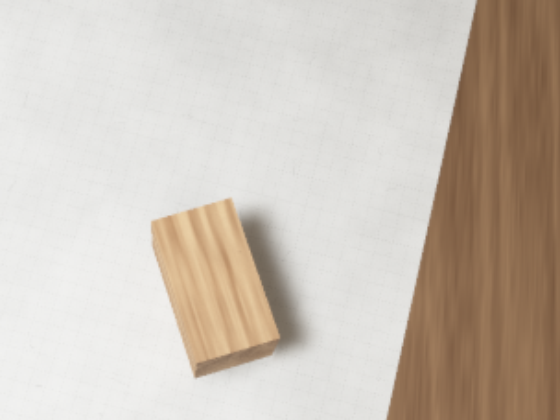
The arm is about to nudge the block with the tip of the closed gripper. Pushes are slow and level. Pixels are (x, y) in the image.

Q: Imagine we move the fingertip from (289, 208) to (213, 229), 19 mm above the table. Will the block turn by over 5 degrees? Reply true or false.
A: true
